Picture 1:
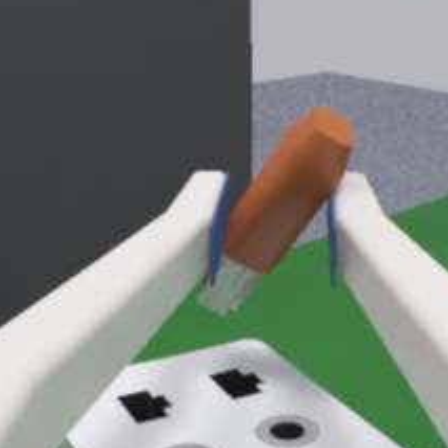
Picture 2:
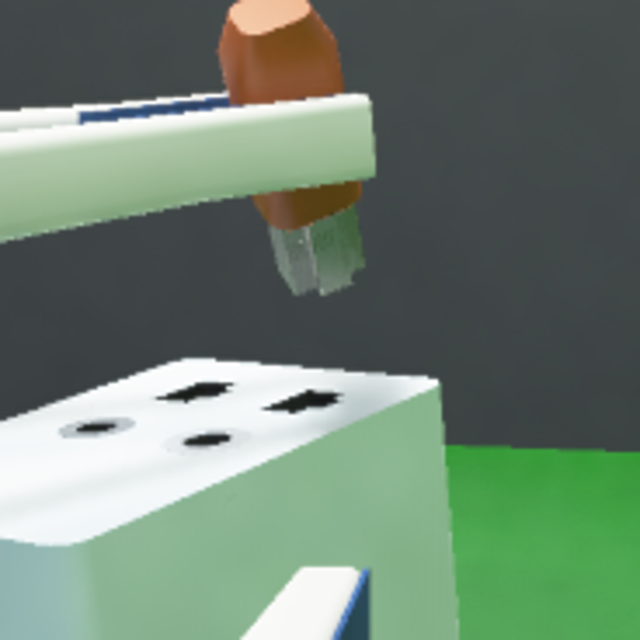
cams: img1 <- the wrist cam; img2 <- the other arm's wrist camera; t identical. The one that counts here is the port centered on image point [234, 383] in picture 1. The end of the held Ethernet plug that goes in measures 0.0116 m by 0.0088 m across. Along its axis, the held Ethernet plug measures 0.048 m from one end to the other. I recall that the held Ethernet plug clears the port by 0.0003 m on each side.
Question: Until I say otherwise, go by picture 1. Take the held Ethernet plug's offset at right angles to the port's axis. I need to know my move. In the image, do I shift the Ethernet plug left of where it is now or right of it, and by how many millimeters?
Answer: Right of it, 4.1 mm
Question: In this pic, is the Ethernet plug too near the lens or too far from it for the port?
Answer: Too far
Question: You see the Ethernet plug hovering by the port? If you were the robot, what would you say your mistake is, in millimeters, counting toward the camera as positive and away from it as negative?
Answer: -7.2 mm
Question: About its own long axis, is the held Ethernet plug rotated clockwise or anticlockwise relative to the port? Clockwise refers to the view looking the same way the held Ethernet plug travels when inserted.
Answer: Clockwise
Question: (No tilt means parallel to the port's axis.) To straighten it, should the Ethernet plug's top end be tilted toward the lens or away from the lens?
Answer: Away from the lens, 21 degrees.
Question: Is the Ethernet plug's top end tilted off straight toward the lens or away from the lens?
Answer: Toward the lens, 21 degrees.
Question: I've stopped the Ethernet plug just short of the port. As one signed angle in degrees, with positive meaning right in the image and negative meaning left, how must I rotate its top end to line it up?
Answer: -28°
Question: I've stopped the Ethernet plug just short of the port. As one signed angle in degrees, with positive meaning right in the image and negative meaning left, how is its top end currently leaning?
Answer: 28°
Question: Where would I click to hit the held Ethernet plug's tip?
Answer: [214, 292]
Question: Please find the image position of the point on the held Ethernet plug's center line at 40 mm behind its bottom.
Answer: [311, 158]
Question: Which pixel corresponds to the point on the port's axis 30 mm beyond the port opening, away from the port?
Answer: [233, 255]
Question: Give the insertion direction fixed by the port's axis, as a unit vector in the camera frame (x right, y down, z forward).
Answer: [0.01, 0.99, 0.13]
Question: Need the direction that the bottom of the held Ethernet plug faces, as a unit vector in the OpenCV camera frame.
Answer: [-0.47, 0.78, 0.41]
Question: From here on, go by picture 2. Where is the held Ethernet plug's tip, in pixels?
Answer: [322, 269]
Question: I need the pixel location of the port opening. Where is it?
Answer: [302, 401]
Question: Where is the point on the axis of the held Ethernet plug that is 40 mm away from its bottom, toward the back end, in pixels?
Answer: [279, 60]
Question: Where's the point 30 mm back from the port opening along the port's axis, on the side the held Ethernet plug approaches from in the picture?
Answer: [283, 202]
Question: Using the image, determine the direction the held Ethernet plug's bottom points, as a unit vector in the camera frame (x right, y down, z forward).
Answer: [0.10, 0.69, 0.71]
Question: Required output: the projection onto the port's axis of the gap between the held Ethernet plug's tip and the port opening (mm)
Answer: 18.5 mm
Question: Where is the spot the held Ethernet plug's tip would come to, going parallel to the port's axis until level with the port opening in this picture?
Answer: [333, 387]
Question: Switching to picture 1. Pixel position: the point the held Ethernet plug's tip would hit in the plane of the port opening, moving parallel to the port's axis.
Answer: [215, 368]
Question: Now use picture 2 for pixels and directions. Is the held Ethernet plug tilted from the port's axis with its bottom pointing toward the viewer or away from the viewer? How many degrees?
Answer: Away, 34 deg
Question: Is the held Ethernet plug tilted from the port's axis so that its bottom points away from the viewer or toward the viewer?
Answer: Away
